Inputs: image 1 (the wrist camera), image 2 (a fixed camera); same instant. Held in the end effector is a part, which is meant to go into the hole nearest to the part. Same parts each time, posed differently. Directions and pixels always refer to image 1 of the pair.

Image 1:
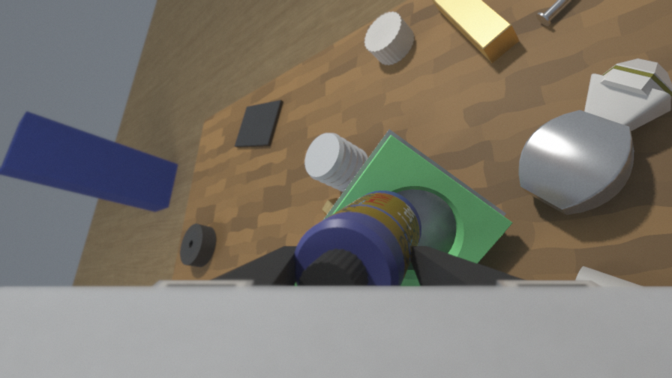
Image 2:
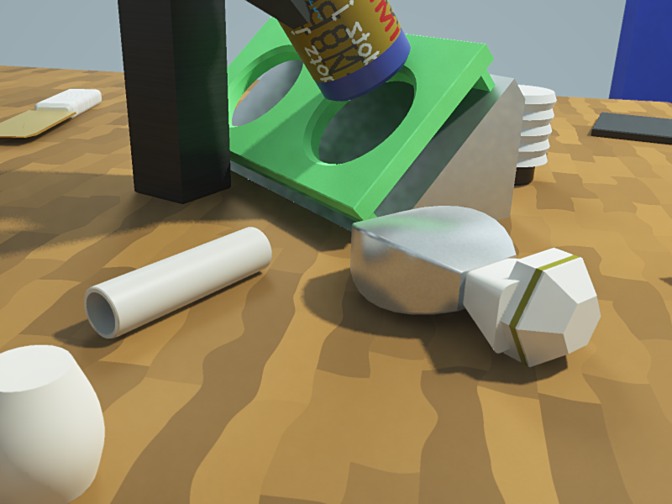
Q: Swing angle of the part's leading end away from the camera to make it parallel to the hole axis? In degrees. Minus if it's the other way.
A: -2.6
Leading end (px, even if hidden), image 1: (384, 226)

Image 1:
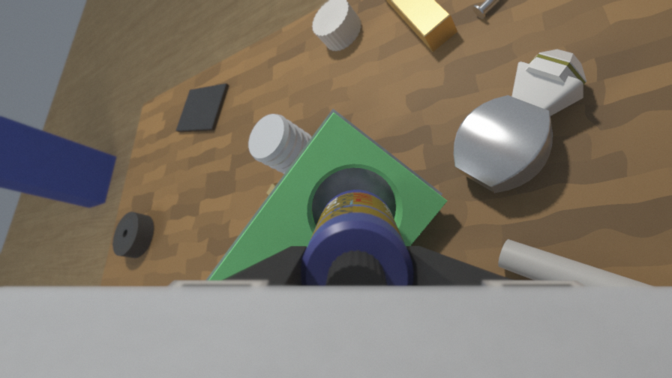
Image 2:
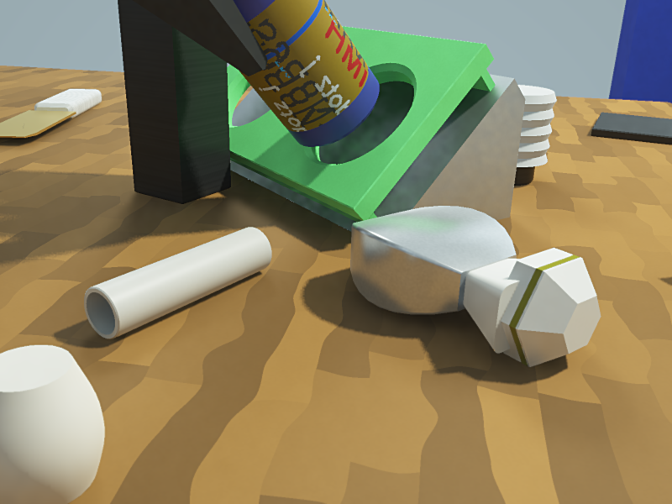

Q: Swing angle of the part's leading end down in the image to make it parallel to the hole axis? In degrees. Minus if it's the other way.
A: -0.5
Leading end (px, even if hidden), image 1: (356, 224)

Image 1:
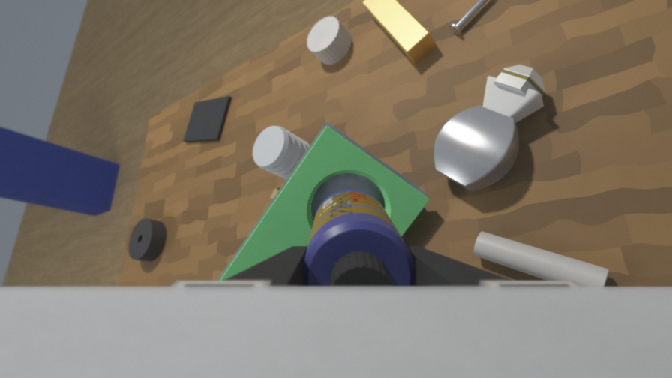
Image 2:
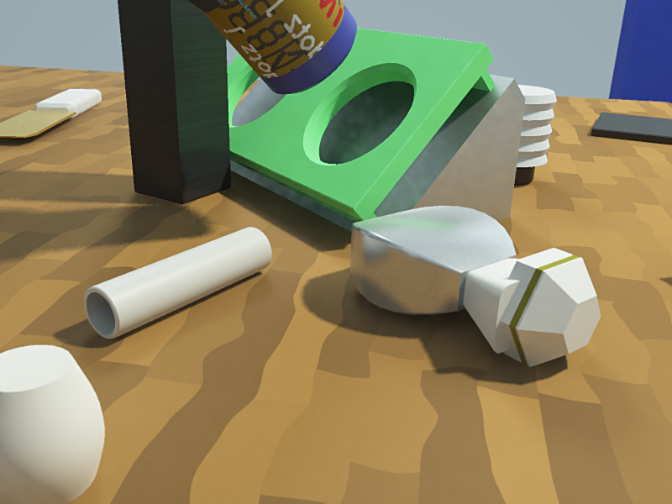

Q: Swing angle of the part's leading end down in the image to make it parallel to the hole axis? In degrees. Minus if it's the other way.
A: 0.0
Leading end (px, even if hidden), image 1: (350, 224)

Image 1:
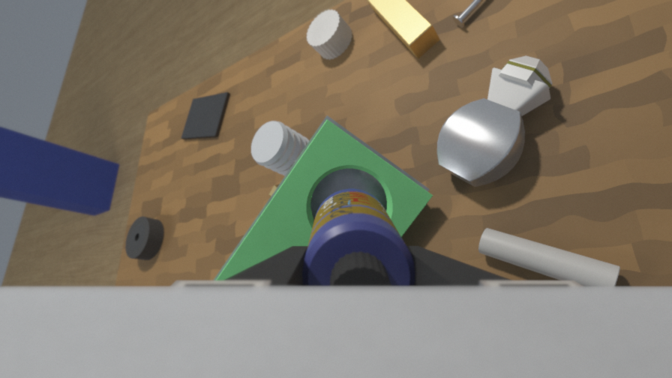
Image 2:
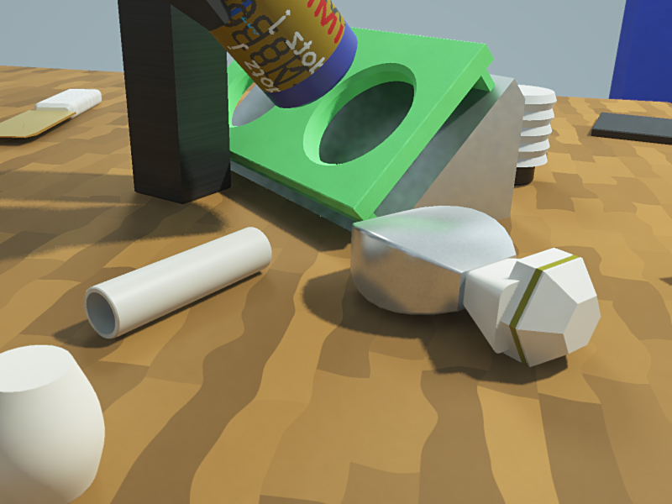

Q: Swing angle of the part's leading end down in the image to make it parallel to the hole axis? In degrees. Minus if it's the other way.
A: 0.3
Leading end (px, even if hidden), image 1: (351, 223)

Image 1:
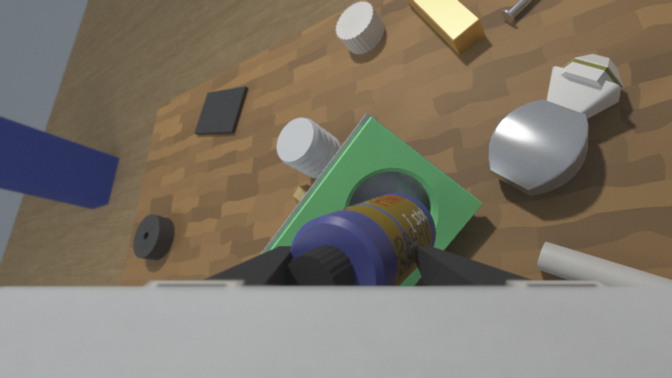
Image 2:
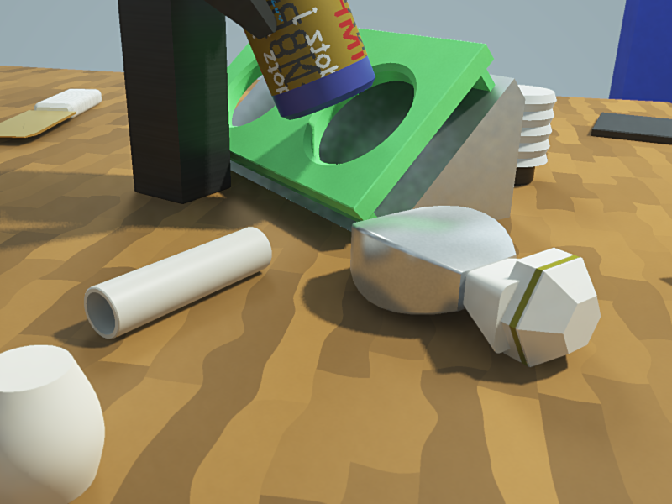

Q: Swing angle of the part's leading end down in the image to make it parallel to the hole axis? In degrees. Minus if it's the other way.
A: -1.7
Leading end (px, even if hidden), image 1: (399, 229)

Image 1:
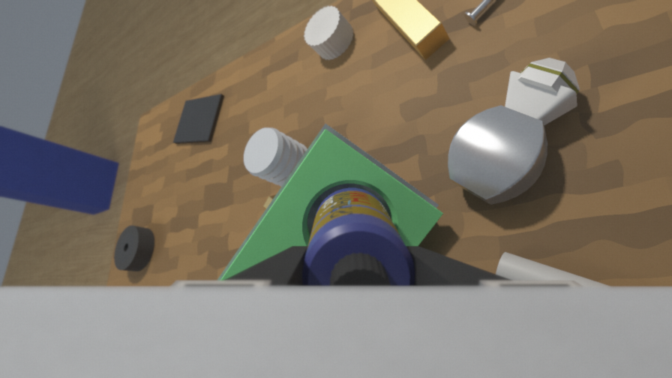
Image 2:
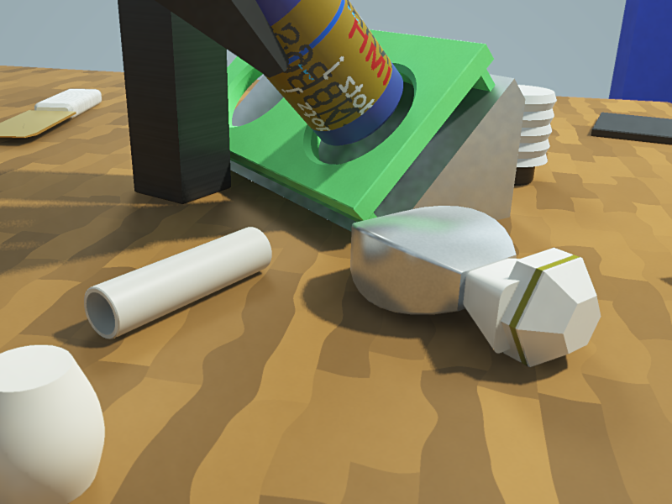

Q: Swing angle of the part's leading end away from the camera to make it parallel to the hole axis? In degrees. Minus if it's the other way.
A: 0.6
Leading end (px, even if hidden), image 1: (351, 222)
